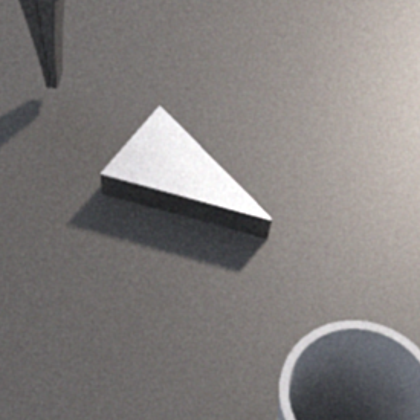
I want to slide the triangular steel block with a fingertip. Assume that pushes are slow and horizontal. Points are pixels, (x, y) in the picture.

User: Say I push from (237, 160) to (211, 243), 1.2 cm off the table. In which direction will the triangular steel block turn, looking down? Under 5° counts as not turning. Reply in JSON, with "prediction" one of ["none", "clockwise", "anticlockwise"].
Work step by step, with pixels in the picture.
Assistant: In the picture, it goes mostly down.
The center of mass is at (175, 175).
The push's line passes right of the center of mass.
Pushing down, right of the center of mass, turns it clockwise.
Answer: {"prediction": "clockwise"}
